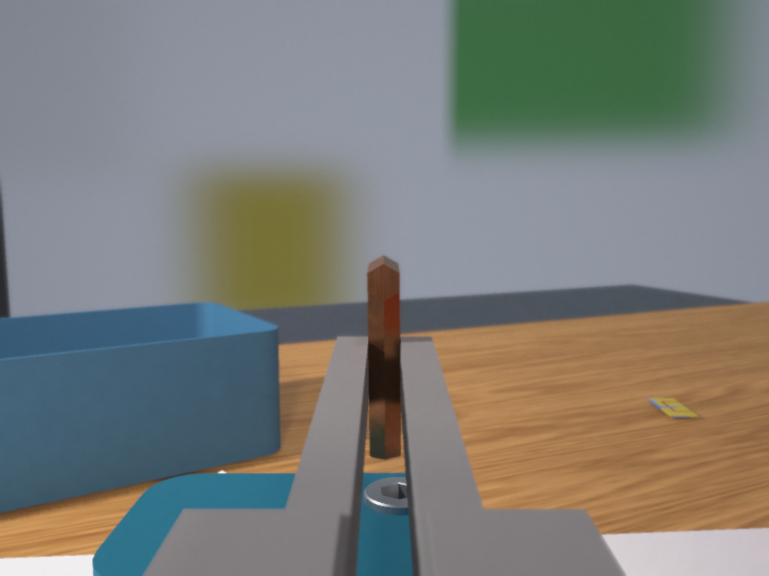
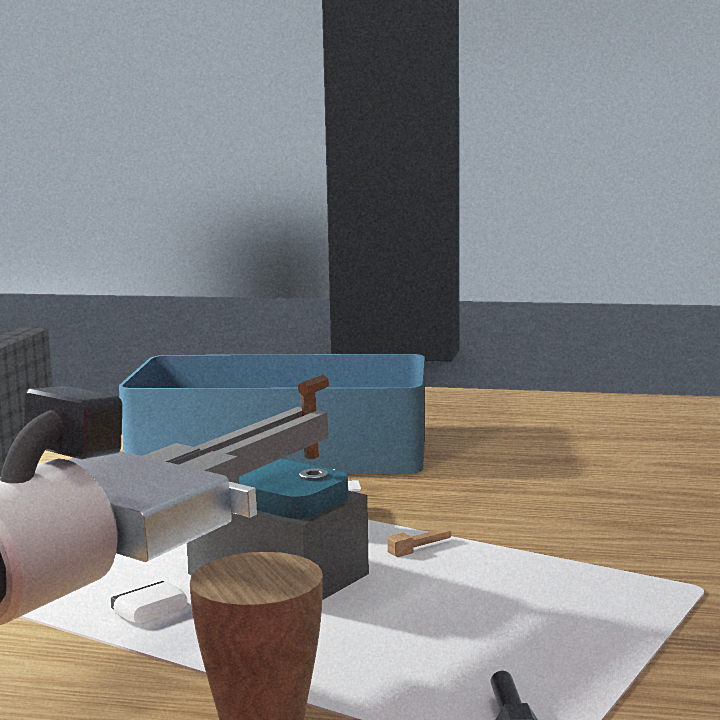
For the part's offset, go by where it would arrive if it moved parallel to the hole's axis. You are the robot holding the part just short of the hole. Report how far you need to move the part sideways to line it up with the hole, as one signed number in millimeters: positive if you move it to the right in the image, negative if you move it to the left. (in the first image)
+3.4 mm
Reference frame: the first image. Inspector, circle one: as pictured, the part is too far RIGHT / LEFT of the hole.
Left
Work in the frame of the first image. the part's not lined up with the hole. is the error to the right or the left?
to the left
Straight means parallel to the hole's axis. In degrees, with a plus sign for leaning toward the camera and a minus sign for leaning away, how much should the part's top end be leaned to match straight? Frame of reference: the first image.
-2°
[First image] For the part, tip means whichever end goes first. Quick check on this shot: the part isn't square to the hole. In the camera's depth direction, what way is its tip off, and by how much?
Away from the camera, 2°
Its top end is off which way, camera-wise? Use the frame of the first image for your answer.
Toward the camera.
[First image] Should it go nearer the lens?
Yes
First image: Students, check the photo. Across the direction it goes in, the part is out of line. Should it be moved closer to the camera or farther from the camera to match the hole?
Closer
